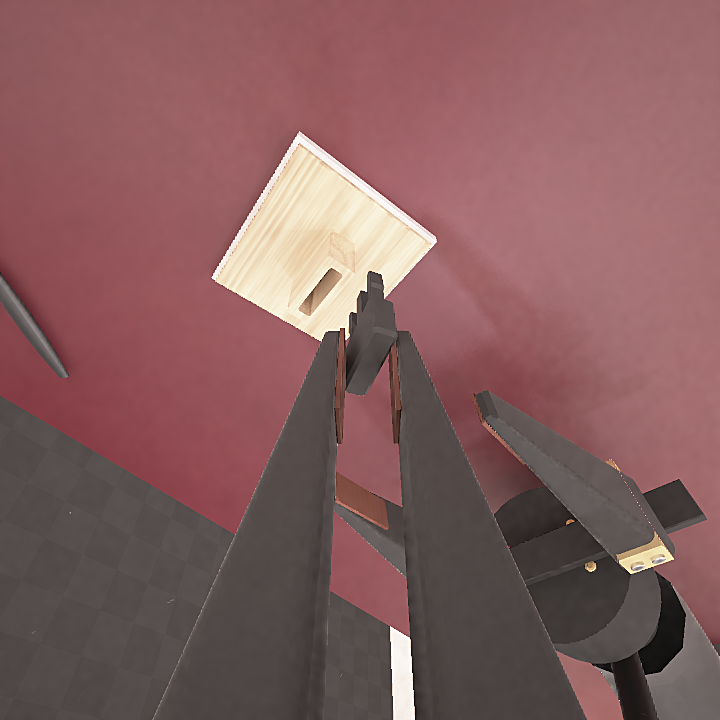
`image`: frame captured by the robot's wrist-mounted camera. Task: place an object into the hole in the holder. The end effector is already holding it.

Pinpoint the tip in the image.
(364,296)

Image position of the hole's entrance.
(319,292)

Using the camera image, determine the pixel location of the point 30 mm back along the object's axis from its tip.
(368,361)

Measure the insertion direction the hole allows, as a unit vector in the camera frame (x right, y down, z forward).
[0.00, -0.67, 0.74]

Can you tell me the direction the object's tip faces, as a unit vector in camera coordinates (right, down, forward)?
[-0.03, -0.68, 0.73]

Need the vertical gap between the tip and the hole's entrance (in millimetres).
10 mm

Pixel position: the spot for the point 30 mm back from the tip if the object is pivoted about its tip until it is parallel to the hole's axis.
(364,359)

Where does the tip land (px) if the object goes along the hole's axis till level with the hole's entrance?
(364,279)

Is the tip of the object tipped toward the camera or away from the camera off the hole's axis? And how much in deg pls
toward, 0.5°

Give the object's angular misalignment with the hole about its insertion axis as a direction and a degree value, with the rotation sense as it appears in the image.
anticlockwise 16.0 deg

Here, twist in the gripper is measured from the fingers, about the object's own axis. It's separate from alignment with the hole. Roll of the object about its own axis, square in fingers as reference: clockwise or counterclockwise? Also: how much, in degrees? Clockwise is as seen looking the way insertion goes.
clockwise, 21.6°

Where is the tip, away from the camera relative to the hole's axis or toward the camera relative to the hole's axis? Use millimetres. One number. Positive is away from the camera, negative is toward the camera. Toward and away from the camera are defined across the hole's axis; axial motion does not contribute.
-6

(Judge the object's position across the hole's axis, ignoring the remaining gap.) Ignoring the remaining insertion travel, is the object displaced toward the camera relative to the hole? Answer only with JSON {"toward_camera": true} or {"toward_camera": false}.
{"toward_camera": true}

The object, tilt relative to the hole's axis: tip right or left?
left

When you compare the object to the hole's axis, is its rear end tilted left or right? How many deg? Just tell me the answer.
right, 1.9°

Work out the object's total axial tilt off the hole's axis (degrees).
2.0°
